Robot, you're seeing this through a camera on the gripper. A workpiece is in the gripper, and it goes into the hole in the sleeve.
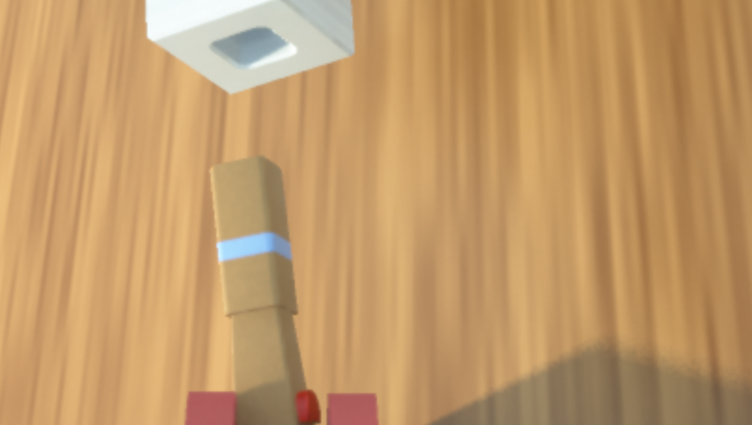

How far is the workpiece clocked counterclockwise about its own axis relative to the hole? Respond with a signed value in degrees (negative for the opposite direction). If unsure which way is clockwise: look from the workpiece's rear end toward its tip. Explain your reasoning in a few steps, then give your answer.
Across its tip, its midline runs from (218, 173) to (273, 161)
Matched to the hole, that would run from (221, 174) to (271, 160)
So it's rolled about 10° clockwise
So: -10
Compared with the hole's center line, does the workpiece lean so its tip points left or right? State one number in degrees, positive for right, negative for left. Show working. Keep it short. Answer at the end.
Tip at (245, 167)
20 mm back along its center line: (266, 356)
If it were straight, that would be at (253, 351)
The difference has a component of 12.3 px right
At about 10.01 px/mm, that's 12.3 / 10.01 = 1.2 mm
Its rear end leans asin(1.2 / 20) = 3° that way, so its tip points left
So: -3
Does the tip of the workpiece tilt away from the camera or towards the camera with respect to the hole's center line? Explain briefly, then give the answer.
If it were straight, the workpiece would be seen about 66° from end-on
It's seen about 72° from end-on
Its rear end leans 72 - 66 = 6° away from the camera, so its tip points towards the camera
So: Towards
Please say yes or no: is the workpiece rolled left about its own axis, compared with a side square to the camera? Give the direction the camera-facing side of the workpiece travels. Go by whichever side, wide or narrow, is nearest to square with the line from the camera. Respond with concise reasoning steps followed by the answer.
Across its tip, its midline runs from (218, 173) to (273, 161)
Square to the camera, that would run from (216, 170) to (275, 164)
So it's rolled about 20° left
So: Yes
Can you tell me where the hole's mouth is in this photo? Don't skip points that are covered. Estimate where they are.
(252, 48)
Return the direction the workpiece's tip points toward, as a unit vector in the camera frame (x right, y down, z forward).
[-0.10, -0.96, 0.26]
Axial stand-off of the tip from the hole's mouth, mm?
13.5 mm
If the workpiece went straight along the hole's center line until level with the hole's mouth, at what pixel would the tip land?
(241, 52)
